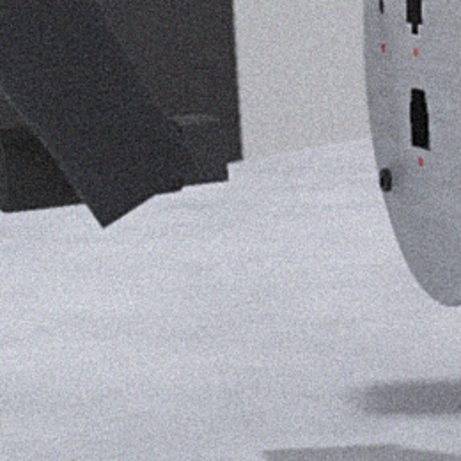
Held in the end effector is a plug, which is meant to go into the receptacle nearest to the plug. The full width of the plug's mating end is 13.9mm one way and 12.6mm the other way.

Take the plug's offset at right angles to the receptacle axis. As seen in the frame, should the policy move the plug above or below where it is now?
Above
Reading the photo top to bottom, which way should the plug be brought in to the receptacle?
Toward the top
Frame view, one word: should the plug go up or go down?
up
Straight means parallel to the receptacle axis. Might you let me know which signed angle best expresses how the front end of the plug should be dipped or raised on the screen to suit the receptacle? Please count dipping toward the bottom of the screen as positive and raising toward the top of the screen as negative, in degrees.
+2°
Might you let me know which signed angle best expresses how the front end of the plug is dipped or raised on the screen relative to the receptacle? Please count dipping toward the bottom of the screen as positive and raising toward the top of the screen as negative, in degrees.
-2°
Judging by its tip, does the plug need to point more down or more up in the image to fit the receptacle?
down
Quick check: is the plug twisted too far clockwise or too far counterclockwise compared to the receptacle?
clockwise
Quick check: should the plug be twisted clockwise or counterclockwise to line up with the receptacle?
counterclockwise
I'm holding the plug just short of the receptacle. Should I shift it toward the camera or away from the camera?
I should shift it away from the camera.
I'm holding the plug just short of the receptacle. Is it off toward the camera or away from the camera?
It's off toward the camera.
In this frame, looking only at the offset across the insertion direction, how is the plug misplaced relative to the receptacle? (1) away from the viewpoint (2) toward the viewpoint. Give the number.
2
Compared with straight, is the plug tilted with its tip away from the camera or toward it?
It's tilted with its tip away from the camera.
